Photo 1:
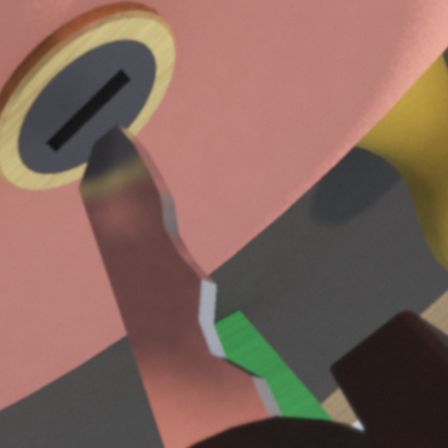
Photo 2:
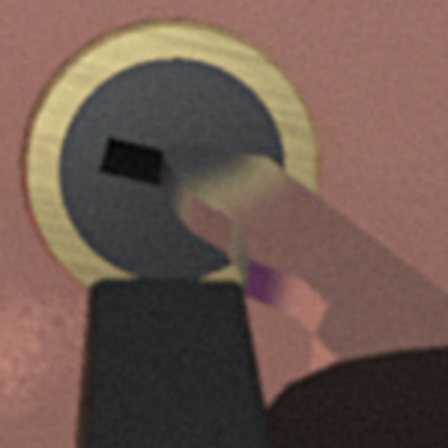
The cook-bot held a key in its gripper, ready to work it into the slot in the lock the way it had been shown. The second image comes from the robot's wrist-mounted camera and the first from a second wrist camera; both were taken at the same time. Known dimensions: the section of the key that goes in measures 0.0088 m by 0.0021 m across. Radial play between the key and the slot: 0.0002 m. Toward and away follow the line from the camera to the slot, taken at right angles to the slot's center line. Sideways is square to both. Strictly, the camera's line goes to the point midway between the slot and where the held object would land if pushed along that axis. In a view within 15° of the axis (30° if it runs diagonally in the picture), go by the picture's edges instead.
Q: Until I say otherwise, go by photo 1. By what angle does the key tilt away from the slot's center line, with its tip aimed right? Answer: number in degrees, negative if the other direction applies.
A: 16

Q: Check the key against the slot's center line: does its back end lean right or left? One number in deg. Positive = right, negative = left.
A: -16

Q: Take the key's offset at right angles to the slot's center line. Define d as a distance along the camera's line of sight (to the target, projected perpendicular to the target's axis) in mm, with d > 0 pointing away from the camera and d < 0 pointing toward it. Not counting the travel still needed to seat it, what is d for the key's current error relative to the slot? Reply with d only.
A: 1

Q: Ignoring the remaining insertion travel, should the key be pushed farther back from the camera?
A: No.

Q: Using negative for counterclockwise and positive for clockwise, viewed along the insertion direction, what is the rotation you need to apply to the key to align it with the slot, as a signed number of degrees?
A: +13°

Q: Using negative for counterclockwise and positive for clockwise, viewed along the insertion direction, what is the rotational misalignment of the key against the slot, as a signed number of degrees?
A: -13°
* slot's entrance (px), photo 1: [87, 111]
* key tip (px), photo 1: [112, 137]
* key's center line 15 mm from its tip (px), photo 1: [164, 276]
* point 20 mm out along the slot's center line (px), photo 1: [224, 268]
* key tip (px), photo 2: [180, 161]
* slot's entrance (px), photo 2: [171, 170]
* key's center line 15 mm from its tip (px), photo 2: [286, 254]
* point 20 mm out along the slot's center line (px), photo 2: [226, 233]
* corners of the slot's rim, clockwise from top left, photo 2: [107, 136], [244, 168], [235, 204], [98, 172]
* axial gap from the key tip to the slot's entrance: 3 mm
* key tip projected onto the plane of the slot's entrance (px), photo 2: [173, 154]
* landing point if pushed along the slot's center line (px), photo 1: [93, 114]

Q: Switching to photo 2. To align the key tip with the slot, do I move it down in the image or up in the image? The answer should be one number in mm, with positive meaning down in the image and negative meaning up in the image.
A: 1

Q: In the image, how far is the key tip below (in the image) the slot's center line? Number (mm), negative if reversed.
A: -1
